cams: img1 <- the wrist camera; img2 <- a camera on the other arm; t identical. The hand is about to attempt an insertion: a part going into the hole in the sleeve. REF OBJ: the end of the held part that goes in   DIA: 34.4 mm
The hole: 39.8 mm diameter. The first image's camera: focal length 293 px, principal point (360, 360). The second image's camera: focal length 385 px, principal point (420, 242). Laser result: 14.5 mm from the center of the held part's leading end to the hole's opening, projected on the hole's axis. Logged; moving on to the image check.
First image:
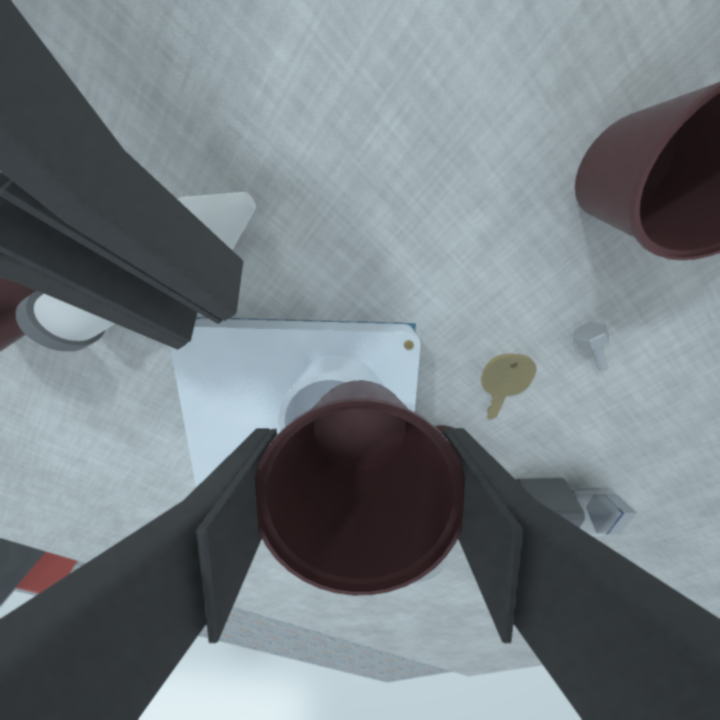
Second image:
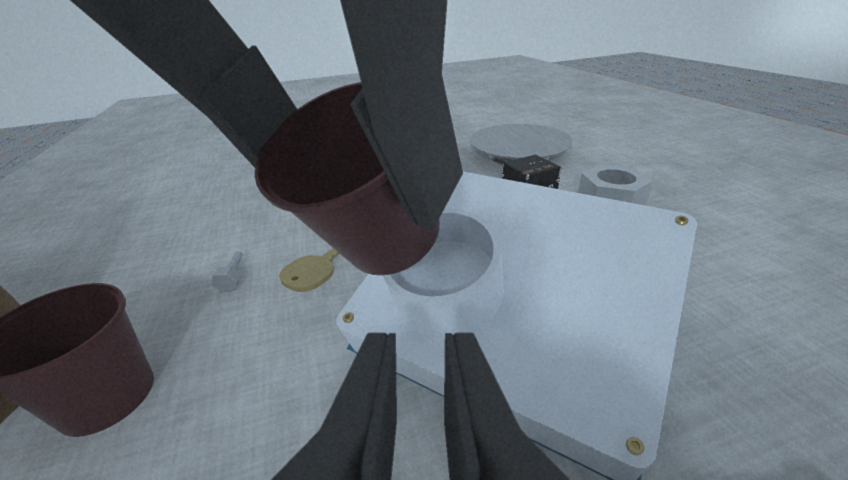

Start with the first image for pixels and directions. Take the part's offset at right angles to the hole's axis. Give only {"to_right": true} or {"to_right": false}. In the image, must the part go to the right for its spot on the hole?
{"to_right": false}
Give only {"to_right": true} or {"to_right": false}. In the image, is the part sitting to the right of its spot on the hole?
{"to_right": true}
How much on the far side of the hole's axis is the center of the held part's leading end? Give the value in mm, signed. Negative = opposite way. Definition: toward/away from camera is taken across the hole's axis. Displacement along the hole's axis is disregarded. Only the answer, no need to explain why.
-9.5
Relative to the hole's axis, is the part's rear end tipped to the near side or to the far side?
near side
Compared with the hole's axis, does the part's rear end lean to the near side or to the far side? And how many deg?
near side, 8.4°
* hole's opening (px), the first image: (332, 424)
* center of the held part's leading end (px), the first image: (359, 426)
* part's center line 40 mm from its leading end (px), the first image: (359, 498)
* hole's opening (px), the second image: (438, 250)
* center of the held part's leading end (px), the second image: (391, 231)
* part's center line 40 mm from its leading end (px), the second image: (338, 143)
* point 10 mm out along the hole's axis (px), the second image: (434, 232)
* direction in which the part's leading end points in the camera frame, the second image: [0.29, 0.56, 0.78]
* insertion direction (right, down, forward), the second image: [0.20, 0.66, 0.73]
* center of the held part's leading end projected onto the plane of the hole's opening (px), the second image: (401, 258)
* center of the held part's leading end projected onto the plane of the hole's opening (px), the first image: (361, 408)
